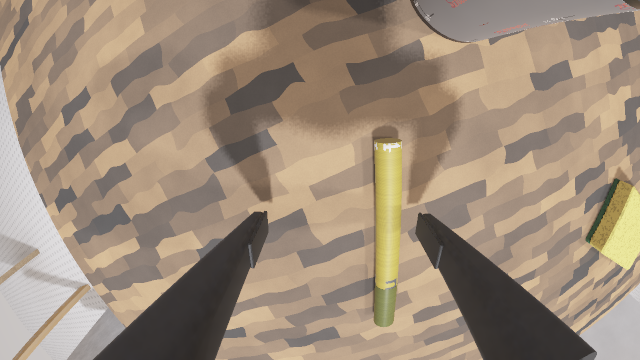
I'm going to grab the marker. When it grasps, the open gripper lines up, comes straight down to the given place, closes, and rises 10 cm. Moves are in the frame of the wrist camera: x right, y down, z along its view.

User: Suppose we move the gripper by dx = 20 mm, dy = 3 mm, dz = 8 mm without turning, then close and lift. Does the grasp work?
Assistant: No

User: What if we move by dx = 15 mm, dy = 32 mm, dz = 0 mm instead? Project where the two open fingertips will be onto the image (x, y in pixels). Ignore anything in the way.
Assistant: (294, 275) and (435, 273)
